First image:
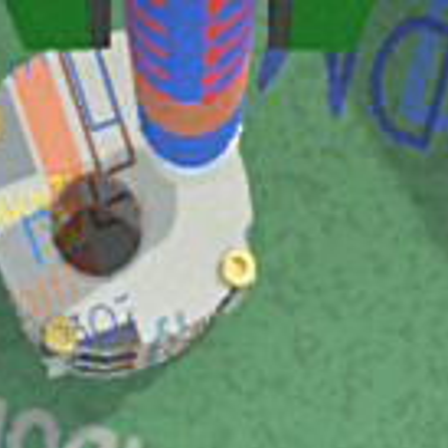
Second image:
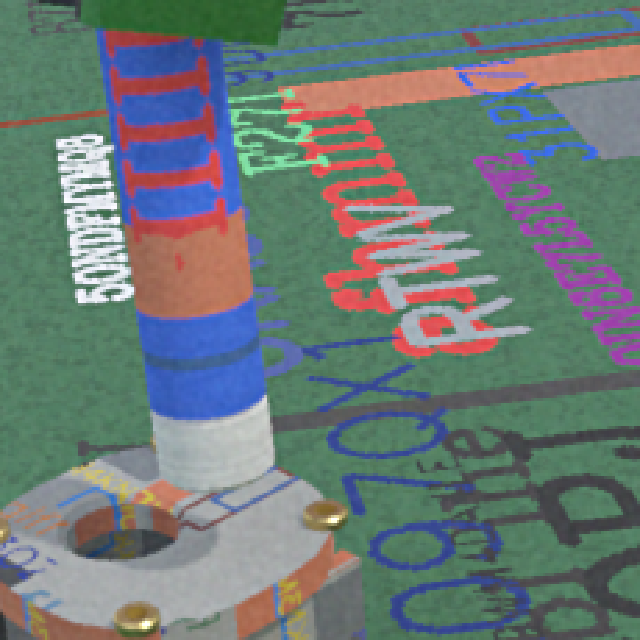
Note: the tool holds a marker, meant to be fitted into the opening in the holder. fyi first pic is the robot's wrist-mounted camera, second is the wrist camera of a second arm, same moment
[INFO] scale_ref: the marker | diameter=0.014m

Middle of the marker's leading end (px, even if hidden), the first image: (189, 133)
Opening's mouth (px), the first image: (96, 222)
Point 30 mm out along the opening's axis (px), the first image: (99, 160)
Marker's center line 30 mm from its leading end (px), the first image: (189, 41)
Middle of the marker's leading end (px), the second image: (218, 471)
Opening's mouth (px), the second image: (122, 525)
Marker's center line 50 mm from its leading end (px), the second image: (163, 69)
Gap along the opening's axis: 11.7 mm
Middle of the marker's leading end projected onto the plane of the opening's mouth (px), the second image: (226, 556)
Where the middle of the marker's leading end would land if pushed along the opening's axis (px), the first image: (181, 160)
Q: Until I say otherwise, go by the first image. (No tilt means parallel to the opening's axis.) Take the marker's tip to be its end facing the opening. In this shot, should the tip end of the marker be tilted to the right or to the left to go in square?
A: It should be tilted to the left.
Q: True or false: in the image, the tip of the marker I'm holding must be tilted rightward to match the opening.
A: False
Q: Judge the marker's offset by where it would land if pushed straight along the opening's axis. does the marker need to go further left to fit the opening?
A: yes
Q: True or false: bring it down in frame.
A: True
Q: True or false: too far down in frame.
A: False
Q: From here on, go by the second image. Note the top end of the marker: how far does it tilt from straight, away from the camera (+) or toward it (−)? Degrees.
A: 6°
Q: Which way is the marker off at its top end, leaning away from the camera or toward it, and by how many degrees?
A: Away from the camera, 6°
